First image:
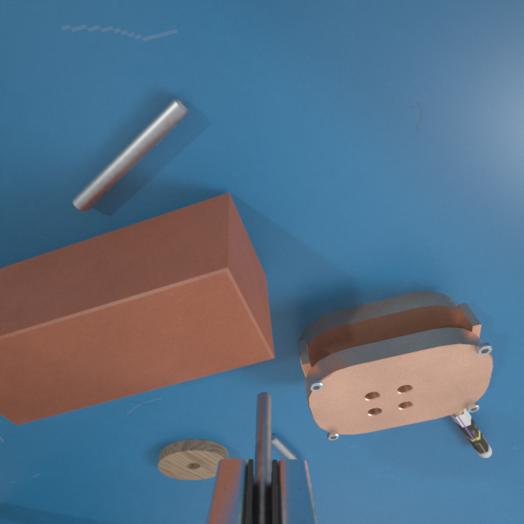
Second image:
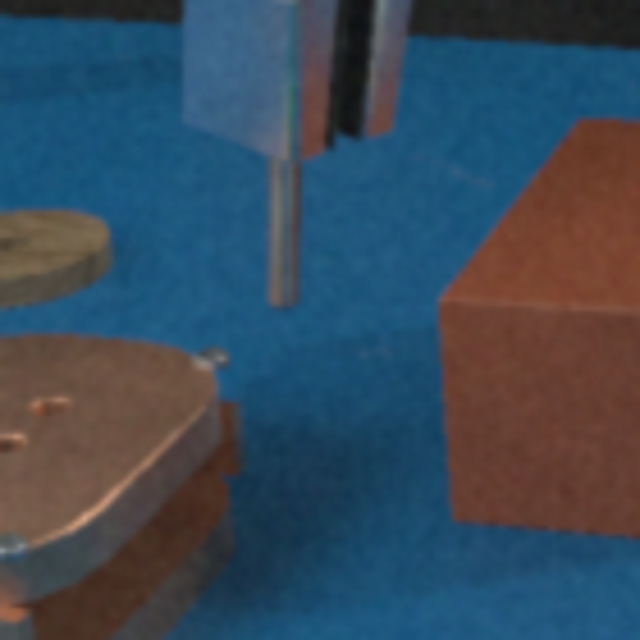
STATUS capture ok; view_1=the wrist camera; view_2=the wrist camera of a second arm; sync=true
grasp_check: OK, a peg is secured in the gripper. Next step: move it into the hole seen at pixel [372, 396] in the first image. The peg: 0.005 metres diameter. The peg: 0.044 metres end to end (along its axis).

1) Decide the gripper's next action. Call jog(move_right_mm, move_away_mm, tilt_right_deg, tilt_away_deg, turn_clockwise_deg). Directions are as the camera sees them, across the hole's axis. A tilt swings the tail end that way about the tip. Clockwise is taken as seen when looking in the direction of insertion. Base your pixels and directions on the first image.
jog(38.6, 17.6, 4, 4, 0)
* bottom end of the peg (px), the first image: [263, 395]
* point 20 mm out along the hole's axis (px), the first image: [390, 450]
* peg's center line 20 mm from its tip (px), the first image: [262, 452]
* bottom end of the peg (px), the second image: [283, 304]
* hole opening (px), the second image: [50, 406]
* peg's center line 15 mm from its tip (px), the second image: [284, 211]
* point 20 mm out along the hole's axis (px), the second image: [31, 275]
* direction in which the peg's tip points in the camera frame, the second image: [-0.02, 0.95, 0.32]
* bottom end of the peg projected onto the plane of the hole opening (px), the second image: [284, 317]
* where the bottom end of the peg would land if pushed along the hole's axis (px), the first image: [263, 389]
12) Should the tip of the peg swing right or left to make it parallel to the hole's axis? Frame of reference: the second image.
right
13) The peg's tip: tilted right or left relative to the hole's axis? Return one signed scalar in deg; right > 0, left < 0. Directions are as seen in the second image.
-5
